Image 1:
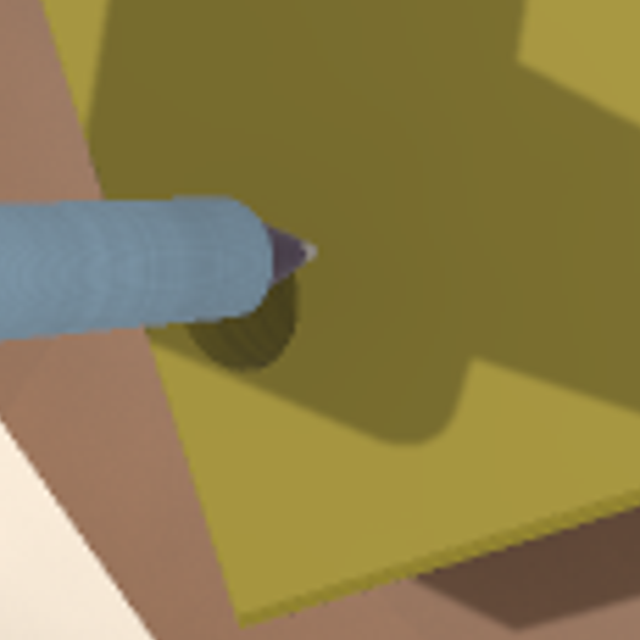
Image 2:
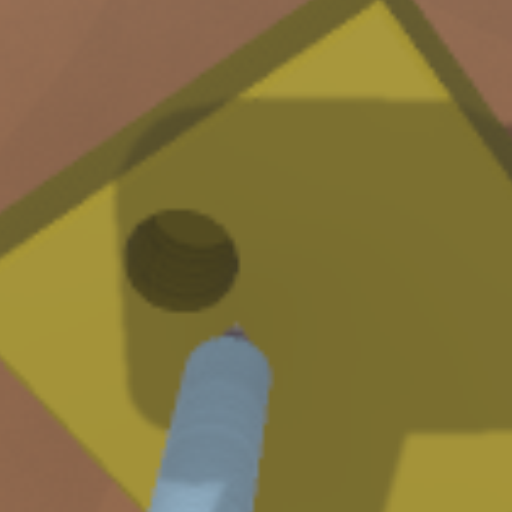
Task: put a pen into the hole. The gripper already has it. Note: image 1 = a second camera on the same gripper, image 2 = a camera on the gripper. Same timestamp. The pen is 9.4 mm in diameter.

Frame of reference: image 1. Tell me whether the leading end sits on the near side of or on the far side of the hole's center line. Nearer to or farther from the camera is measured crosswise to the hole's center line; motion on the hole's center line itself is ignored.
near side
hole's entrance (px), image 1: (236, 293)
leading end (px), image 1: (312, 251)
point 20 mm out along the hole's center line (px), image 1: (99, 305)
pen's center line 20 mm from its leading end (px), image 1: (176, 260)
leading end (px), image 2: (237, 327)
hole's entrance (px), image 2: (181, 261)
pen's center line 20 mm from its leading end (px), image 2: (222, 401)
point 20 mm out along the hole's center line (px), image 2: (161, 329)
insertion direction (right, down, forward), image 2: [-0.14, -0.40, 0.91]
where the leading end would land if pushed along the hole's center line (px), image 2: (237, 322)
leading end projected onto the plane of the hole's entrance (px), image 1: (321, 250)
